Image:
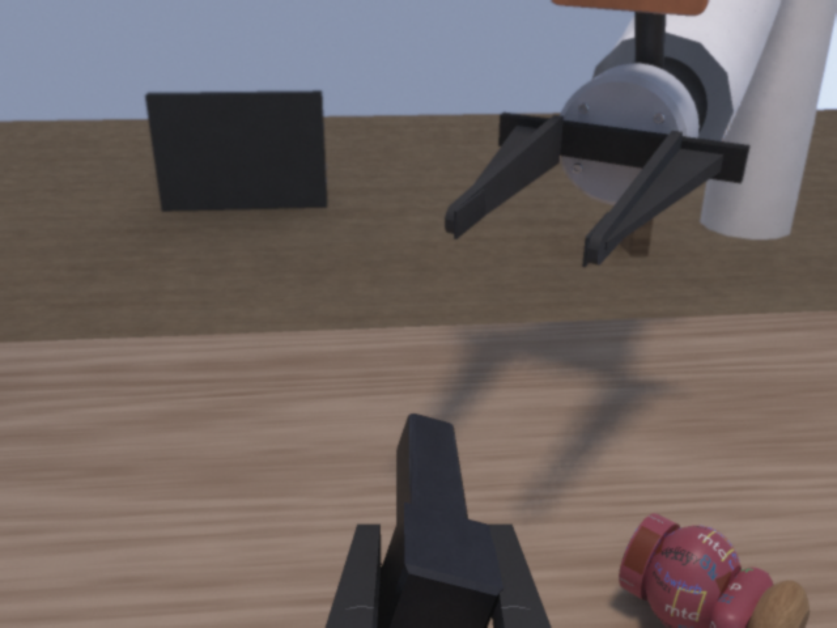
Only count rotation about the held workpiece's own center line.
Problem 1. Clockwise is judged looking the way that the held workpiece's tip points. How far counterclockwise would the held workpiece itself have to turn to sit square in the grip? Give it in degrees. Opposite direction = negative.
17
